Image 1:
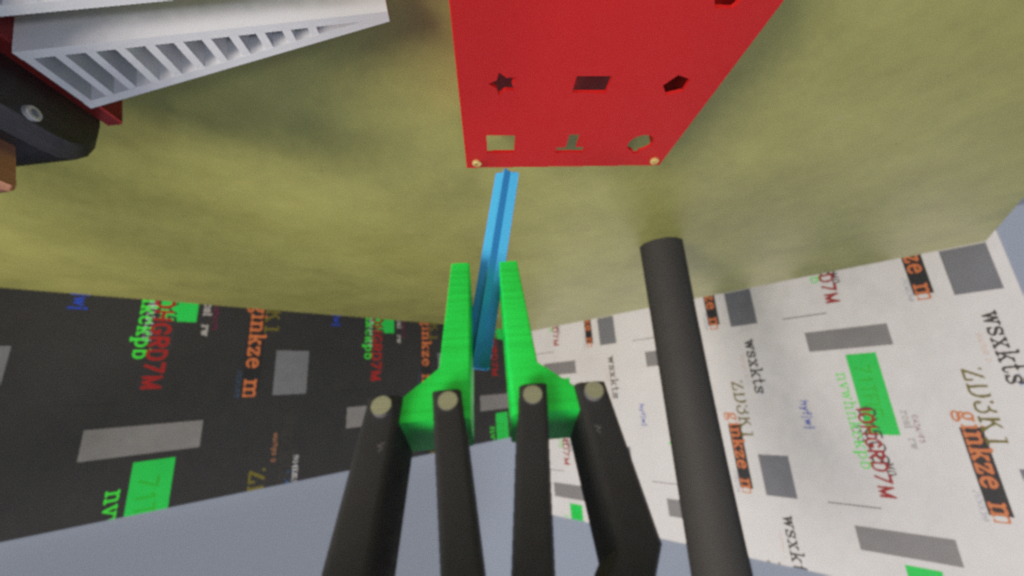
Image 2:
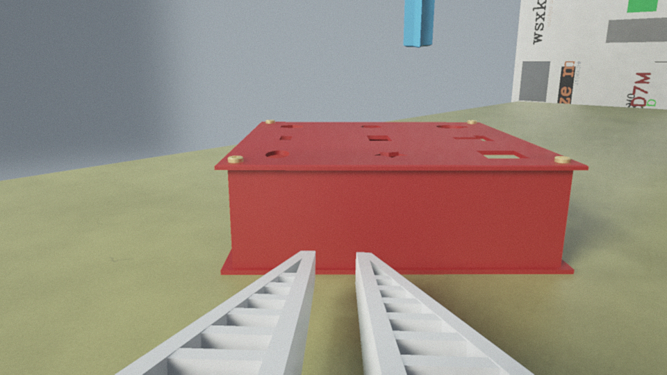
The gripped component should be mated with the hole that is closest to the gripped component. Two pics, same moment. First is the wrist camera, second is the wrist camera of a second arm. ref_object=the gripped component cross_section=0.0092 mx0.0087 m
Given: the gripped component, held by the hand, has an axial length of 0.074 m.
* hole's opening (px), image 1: [503, 84]
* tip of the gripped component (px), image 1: [508, 174]
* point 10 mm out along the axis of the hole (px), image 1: [504, 105]
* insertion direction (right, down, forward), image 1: [-0.07, -0.96, 0.25]
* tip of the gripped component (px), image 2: [416, 46]
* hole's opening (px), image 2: [390, 154]
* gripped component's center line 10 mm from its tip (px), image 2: [418, 12]
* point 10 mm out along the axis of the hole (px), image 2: [391, 124]
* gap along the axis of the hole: 35 mm
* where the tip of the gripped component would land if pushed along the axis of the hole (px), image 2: [411, 154]
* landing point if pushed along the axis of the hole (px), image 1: [503, 98]
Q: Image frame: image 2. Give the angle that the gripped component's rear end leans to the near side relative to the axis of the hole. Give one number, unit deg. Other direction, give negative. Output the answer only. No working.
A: 11.6
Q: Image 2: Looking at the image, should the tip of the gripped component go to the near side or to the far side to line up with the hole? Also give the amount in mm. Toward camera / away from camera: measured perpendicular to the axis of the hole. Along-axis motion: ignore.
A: 1 mm to the near side
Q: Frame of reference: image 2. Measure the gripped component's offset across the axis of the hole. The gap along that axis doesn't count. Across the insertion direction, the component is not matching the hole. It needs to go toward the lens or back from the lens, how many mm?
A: Toward the lens, 1 mm.
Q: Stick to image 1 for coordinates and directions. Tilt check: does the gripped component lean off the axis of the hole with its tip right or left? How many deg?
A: 11.2° right
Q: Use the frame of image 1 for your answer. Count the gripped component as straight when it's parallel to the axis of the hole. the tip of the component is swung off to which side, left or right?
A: right
